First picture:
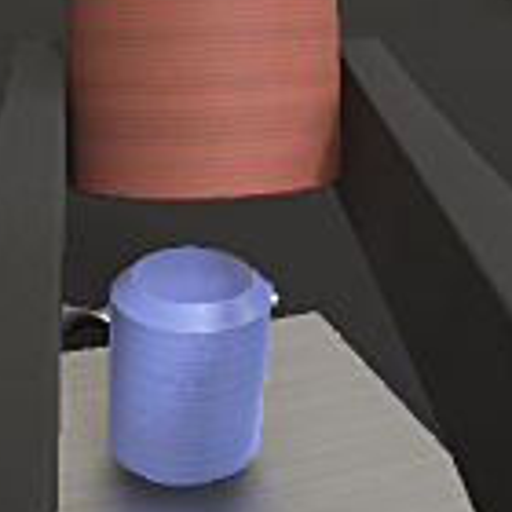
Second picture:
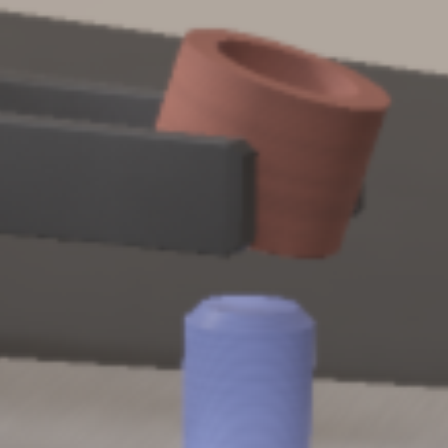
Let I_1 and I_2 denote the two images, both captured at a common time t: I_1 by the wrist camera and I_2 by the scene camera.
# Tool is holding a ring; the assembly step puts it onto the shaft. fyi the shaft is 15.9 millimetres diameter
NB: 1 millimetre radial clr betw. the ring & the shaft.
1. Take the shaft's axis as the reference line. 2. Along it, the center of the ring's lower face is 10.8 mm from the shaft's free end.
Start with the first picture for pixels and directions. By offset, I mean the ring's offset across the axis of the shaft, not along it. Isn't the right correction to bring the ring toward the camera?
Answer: No
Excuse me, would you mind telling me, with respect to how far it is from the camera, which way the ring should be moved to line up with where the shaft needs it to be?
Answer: Farther from the camera
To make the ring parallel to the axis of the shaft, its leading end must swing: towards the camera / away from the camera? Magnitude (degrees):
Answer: away, 16.9°
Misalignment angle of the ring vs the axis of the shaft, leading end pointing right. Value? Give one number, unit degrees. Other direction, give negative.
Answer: 3.9
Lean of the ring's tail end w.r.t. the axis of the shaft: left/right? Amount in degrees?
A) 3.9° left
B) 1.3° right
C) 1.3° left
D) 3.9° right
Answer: A
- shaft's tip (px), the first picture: (192, 274)
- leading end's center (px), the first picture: (204, 181)
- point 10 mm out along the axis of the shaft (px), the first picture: (197, 182)
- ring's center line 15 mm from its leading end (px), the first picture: (199, 21)
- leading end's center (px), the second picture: (239, 216)
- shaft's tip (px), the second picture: (250, 305)
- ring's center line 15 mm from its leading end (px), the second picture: (276, 101)
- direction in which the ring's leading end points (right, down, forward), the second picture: [-0.32, 0.89, 0.32]
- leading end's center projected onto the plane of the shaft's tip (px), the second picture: (237, 304)
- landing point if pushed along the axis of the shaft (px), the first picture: (199, 282)
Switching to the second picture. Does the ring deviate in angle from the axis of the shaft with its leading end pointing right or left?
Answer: left
